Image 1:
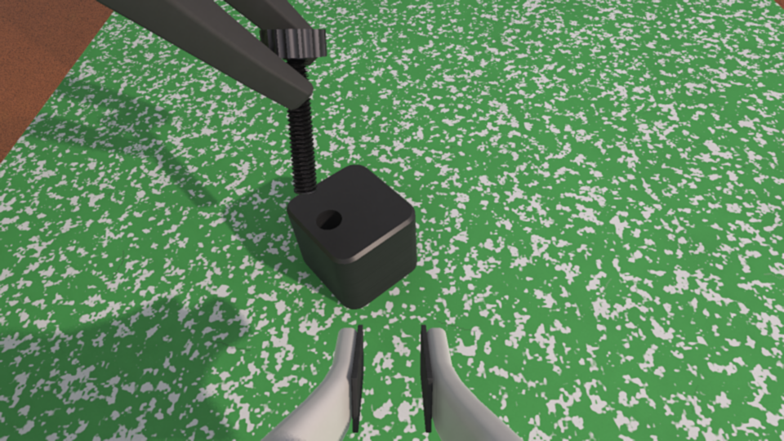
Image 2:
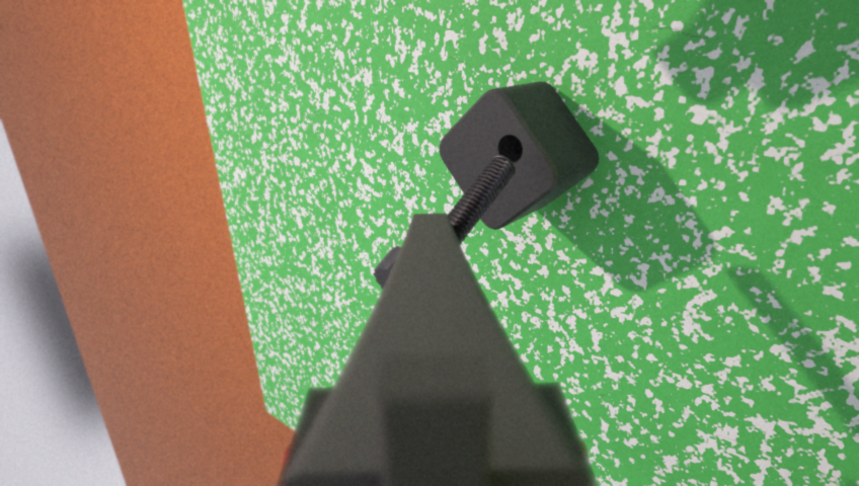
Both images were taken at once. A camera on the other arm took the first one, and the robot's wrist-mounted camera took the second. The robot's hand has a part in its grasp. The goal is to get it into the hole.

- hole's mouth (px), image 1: (329, 219)
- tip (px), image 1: (305, 191)
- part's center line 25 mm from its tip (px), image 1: (300, 130)
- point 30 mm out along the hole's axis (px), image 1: (316, 169)
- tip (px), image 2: (504, 165)
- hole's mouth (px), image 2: (510, 149)
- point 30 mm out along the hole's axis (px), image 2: (463, 163)
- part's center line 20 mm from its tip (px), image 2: (475, 202)
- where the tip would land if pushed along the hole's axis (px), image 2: (526, 157)
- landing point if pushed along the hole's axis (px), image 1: (312, 215)

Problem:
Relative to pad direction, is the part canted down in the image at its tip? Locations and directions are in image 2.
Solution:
no

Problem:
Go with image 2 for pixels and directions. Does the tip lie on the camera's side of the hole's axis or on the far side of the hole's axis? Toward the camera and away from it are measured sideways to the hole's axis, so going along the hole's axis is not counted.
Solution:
camera's side

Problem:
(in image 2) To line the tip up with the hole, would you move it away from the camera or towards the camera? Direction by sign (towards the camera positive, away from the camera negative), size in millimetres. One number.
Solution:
-6.0

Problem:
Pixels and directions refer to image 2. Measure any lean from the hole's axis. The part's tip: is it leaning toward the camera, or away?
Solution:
toward

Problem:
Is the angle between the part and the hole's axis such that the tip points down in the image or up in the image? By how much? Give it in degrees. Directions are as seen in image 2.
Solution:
26° up

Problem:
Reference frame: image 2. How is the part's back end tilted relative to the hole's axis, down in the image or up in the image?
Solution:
down

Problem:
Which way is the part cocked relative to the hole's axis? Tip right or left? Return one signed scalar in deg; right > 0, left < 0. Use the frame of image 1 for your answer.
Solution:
-10

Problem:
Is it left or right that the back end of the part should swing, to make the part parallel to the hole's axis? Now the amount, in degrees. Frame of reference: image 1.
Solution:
10° left
